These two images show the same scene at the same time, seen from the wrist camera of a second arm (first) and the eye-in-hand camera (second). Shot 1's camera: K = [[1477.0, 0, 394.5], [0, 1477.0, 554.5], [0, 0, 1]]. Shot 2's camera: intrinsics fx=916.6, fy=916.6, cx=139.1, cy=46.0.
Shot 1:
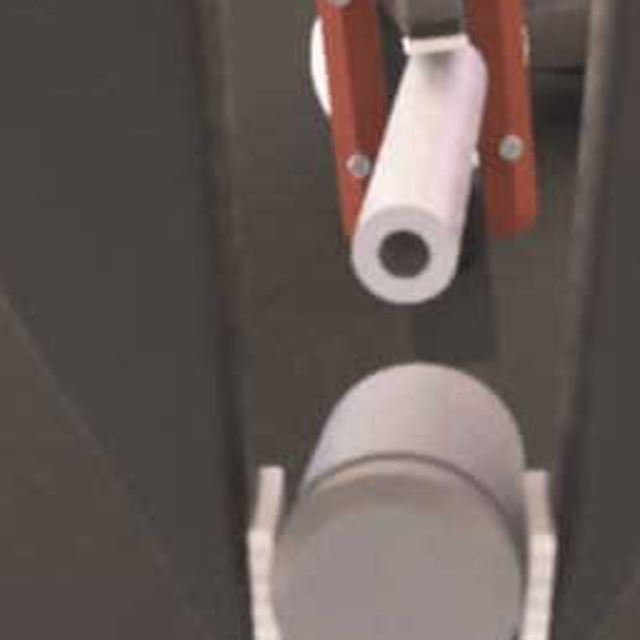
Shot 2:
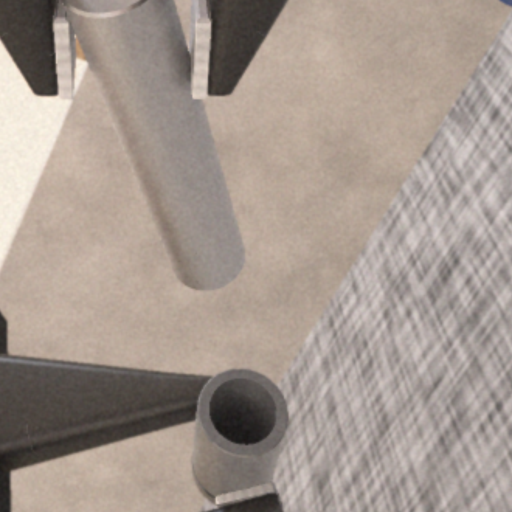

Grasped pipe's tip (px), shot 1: (404, 254)
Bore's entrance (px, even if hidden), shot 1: (422, 461)
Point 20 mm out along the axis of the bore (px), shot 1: (434, 403)
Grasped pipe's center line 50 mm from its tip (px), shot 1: (435, 122)
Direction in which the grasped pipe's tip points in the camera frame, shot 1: [-0.10, 0.58, -0.81]
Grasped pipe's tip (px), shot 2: (207, 256)
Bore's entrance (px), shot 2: (242, 410)
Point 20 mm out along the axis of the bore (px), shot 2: (250, 369)
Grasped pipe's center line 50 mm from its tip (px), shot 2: (148, 85)
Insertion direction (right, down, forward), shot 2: [0.00, 0.71, 0.71]
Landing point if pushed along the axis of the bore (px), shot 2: (194, 388)
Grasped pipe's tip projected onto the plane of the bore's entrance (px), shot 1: (359, 364)

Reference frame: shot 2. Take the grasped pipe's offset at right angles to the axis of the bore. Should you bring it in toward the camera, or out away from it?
In toward the camera

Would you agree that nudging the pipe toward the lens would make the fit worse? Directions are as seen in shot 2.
No

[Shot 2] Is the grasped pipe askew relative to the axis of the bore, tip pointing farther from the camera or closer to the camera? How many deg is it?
Farther, 5°

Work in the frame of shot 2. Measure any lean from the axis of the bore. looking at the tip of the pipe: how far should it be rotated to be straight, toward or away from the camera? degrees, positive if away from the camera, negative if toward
-5°

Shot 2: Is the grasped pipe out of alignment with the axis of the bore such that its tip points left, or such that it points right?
Right

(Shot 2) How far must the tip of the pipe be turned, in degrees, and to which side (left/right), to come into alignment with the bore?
12 degrees, left
